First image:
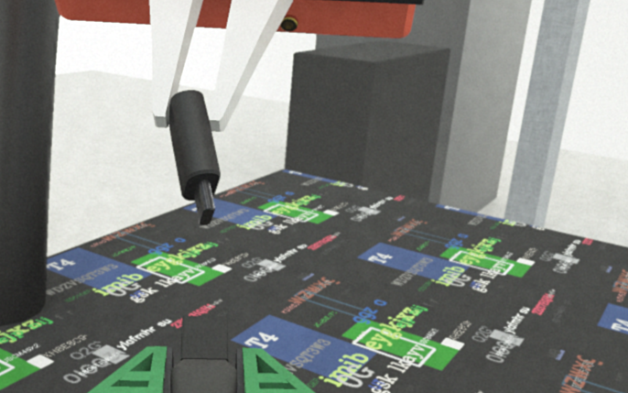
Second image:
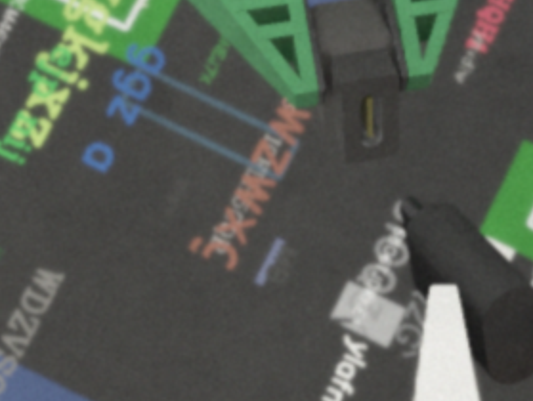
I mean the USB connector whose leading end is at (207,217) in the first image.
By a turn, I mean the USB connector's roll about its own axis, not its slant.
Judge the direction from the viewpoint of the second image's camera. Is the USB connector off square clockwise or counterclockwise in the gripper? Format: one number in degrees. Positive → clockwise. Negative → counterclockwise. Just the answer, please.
-14
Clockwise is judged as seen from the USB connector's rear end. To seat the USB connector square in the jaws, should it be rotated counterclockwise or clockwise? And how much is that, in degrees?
clockwise, 14 degrees
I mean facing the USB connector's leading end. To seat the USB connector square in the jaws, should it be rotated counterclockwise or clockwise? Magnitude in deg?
counterclockwise, 14 degrees
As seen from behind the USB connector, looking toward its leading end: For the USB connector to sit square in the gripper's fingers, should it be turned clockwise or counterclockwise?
clockwise
